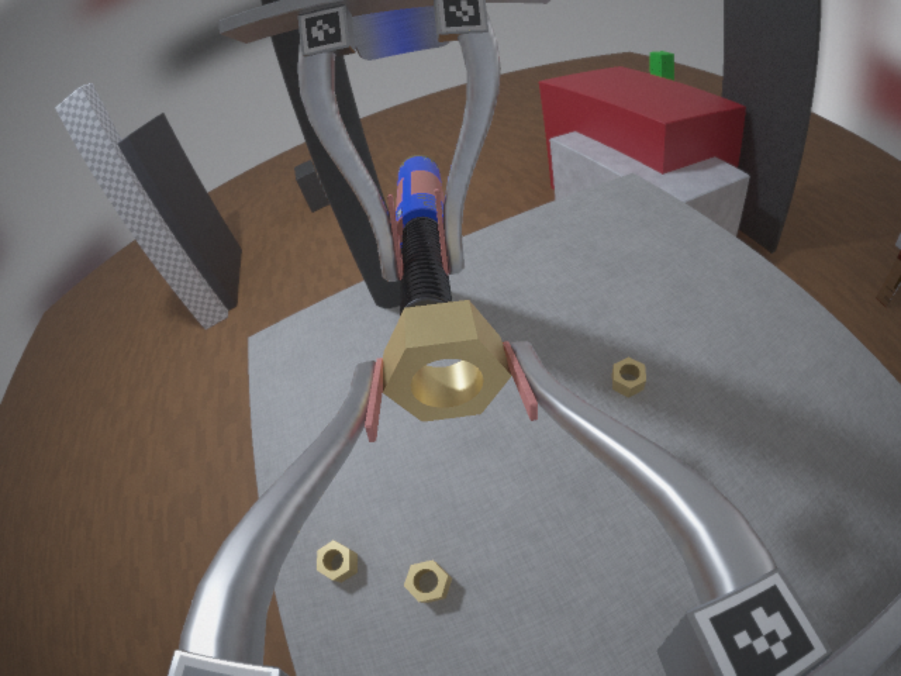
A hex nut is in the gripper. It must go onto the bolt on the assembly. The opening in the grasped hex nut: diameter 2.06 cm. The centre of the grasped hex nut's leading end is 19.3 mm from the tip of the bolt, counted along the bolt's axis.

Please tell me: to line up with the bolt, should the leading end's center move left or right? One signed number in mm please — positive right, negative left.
-4
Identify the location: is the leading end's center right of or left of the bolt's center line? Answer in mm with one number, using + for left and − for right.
-4
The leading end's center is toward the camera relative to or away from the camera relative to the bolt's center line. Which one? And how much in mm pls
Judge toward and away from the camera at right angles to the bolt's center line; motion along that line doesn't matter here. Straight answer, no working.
toward, 6 mm
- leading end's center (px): [441, 344]
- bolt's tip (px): [427, 320]
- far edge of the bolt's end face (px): [429, 338]
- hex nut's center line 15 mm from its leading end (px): [446, 379]
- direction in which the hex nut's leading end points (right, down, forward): [-0.10, -0.67, 0.74]
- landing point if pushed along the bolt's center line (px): [438, 305]
